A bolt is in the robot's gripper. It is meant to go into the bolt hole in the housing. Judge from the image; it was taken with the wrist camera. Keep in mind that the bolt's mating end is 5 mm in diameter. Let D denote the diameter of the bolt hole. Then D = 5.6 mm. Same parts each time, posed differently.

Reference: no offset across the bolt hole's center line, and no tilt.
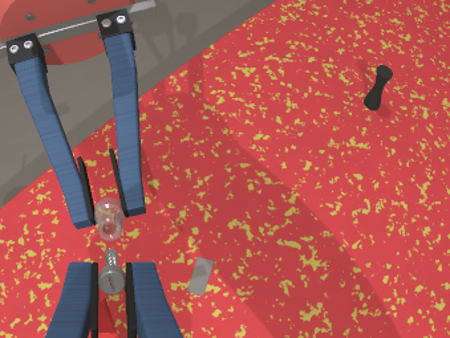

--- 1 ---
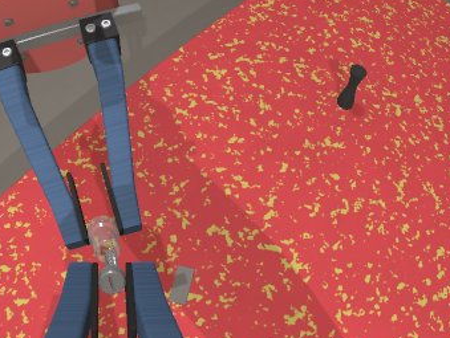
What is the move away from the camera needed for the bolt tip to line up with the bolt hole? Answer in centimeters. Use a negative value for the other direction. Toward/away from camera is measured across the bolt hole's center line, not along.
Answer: 0.2
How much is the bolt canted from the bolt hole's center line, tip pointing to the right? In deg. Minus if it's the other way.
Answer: 5
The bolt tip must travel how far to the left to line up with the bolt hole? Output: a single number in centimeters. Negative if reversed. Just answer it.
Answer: 0.1
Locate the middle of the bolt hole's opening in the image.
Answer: [107, 252]
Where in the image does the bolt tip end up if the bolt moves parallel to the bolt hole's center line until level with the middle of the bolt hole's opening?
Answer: [109, 247]
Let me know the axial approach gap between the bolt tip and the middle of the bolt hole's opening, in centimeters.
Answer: 0.6 cm

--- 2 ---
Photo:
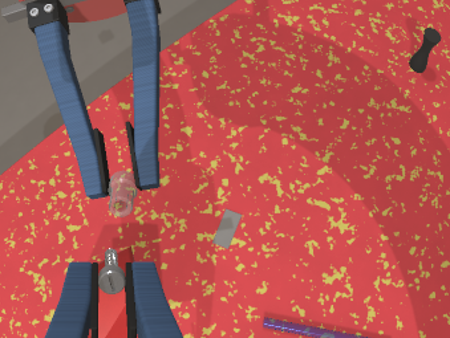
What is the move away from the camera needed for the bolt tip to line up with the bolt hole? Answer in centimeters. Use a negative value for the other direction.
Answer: -0.3
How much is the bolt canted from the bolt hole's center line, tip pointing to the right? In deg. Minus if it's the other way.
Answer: -5
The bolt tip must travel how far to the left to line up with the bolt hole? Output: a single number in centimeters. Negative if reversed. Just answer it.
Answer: -0.1
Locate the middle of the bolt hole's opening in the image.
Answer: [120, 207]
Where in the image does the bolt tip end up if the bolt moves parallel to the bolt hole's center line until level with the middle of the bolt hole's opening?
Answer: [116, 212]
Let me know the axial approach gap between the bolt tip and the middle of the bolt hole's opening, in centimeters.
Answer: 3.0 cm

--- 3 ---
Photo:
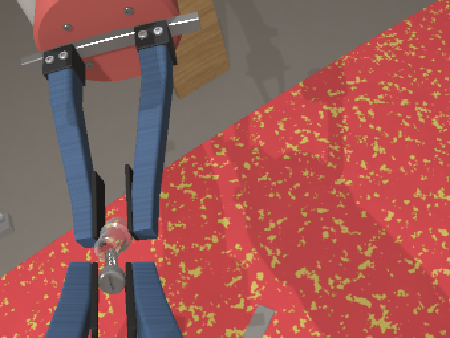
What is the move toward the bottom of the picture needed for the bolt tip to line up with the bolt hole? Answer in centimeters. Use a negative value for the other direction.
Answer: -0.1
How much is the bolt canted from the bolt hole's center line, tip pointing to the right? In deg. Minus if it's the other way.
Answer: -15
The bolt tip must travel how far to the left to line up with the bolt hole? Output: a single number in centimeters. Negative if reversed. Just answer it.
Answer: 0.2
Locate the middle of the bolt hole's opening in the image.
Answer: [106, 250]
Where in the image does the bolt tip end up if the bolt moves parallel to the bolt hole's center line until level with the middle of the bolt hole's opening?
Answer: [111, 252]
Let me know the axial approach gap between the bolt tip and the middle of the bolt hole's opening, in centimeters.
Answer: 0.1 cm

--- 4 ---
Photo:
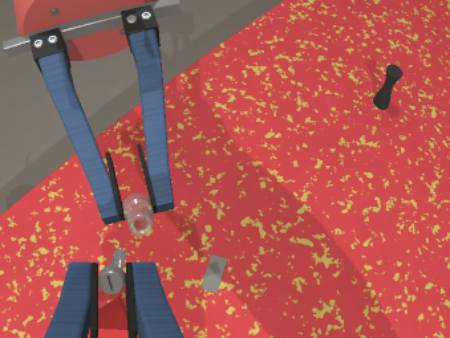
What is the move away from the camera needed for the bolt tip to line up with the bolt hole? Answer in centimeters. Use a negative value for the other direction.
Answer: -0.1
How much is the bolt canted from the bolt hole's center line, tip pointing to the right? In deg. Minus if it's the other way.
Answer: 10
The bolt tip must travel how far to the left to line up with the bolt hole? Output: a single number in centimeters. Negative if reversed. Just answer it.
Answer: -1.0
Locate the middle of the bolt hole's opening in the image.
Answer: [140, 225]
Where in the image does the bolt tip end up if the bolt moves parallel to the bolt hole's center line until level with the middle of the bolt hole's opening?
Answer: [118, 230]
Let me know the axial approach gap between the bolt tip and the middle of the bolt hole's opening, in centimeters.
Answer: 2.2 cm
